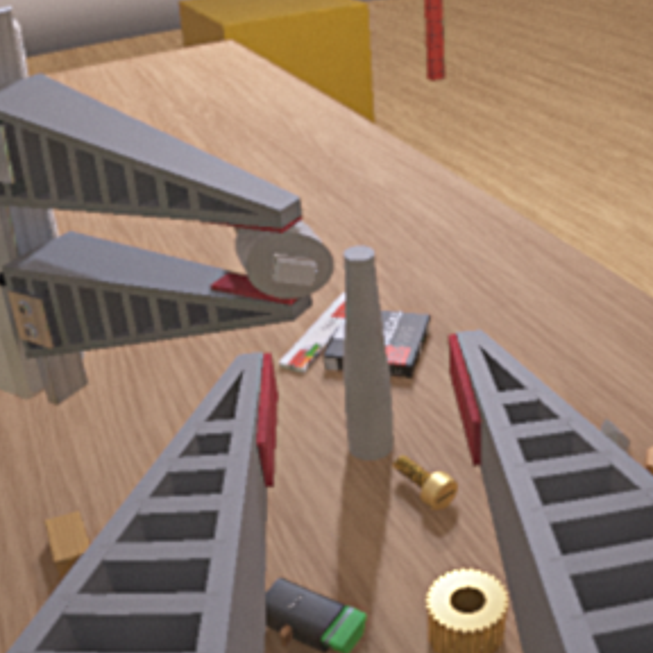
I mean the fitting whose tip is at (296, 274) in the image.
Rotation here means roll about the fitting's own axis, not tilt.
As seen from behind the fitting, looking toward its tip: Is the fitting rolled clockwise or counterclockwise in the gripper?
counterclockwise

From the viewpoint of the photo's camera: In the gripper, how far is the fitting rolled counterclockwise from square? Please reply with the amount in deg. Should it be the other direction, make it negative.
-19

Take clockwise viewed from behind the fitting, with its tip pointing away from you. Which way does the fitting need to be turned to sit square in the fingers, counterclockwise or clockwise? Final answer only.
clockwise

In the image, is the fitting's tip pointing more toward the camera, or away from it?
toward
